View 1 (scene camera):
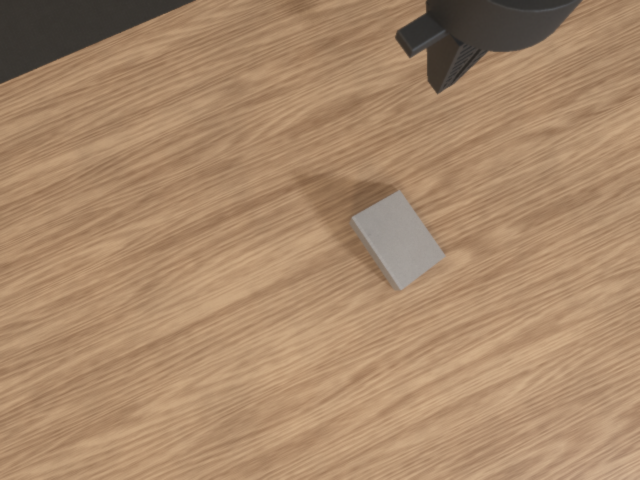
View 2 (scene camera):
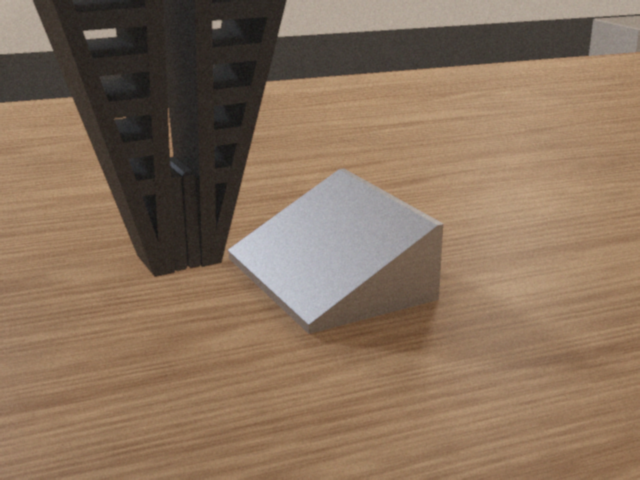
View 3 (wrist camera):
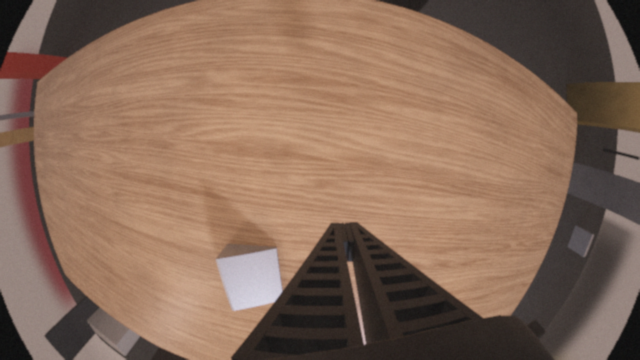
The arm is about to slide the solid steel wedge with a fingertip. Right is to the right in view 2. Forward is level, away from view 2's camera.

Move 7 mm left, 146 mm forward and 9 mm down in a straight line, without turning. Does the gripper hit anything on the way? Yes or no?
No
